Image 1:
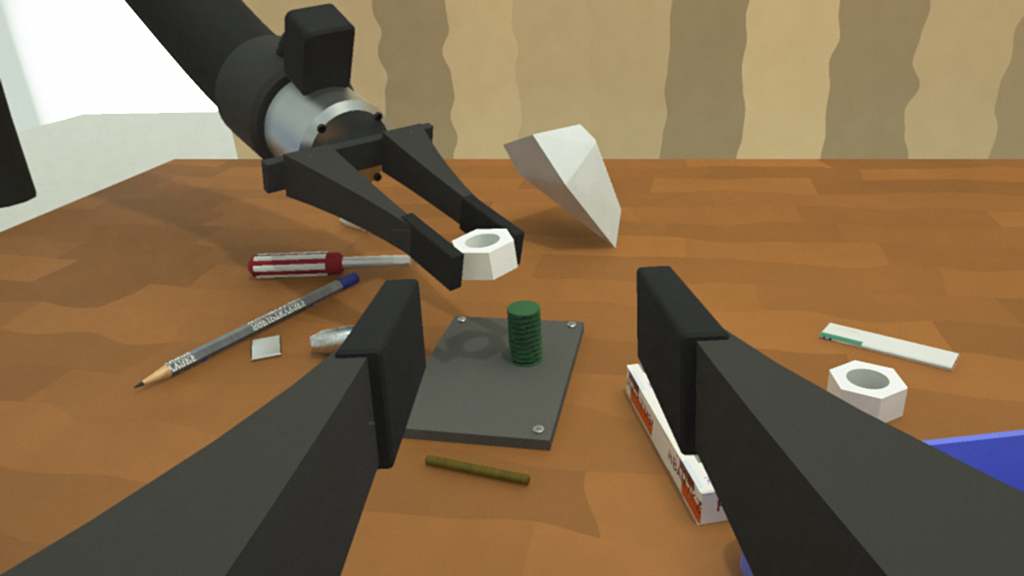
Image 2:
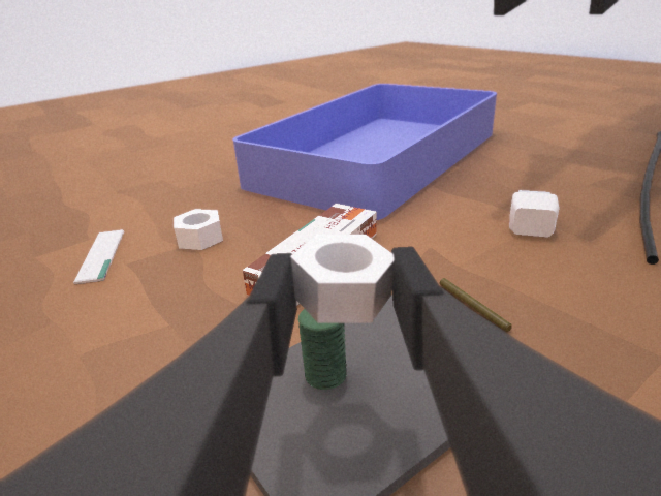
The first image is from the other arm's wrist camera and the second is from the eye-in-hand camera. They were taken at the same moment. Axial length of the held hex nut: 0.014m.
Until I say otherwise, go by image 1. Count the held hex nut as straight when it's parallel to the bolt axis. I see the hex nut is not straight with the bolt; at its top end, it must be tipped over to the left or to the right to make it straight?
It must be tipped to the right.
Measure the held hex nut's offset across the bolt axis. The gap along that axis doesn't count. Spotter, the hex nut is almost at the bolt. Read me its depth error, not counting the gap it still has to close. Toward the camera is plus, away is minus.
-7.0 mm
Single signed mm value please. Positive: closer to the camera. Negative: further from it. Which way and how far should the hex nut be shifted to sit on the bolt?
7.0
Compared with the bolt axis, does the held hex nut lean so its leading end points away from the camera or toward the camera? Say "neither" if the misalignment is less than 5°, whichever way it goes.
neither
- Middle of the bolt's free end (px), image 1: (523, 307)
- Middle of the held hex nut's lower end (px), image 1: (487, 267)
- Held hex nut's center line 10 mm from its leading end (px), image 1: (483, 247)
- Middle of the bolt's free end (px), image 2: (320, 315)
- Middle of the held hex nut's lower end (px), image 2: (341, 295)
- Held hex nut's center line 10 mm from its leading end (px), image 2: (343, 267)
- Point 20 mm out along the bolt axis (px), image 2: (316, 265)
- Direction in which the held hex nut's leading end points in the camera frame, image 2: [-0.03, 0.85, 0.53]
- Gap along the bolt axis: 18.0 mm
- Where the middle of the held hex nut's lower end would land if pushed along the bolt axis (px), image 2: (344, 342)
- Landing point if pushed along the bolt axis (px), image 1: (490, 303)
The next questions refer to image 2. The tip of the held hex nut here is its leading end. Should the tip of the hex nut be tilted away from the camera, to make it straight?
No
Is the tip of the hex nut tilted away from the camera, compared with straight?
Yes
